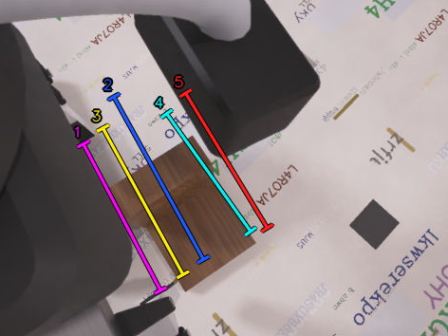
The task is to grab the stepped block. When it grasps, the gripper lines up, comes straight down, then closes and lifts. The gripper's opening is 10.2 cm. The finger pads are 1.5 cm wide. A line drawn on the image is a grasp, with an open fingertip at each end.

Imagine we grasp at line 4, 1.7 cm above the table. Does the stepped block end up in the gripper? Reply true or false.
true
